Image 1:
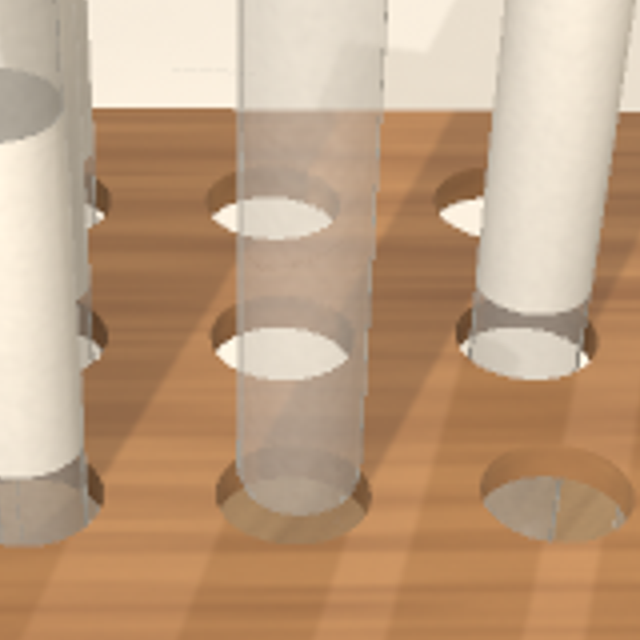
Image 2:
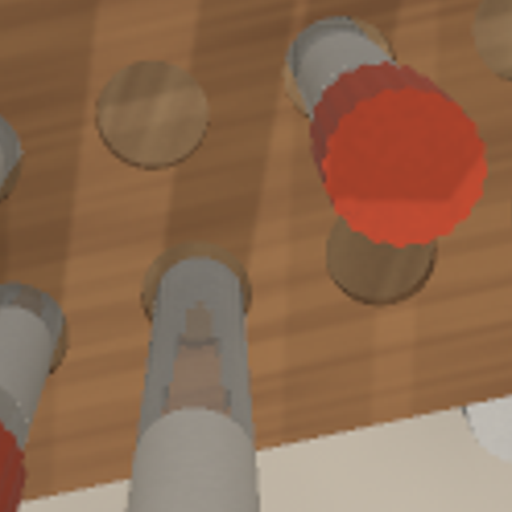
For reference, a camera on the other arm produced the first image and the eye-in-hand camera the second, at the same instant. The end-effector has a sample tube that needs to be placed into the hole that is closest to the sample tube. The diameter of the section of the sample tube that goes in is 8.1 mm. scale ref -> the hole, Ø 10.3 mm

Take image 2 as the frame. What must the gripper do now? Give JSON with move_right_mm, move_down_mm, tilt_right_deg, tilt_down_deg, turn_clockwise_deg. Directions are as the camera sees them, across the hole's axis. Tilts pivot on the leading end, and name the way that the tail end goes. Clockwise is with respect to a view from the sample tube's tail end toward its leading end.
{"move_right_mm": -0.3, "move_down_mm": 0.0, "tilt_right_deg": 0, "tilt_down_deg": 0, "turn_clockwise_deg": 0}
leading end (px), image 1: (298, 479)
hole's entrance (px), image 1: (293, 493)
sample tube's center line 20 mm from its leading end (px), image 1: (307, 206)
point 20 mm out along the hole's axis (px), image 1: (302, 224)
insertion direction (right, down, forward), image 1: [-0.04, 0.65, 0.76]
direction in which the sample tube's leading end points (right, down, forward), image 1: [-0.03, 0.65, 0.76]
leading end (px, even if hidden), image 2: (199, 297)
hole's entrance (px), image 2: (196, 294)
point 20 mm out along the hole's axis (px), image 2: (195, 353)
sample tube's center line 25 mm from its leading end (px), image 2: (197, 375)
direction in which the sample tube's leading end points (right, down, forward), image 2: [0.01, -0.19, 0.98]
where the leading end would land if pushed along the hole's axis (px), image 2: (199, 294)
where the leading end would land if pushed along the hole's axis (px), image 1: (297, 494)
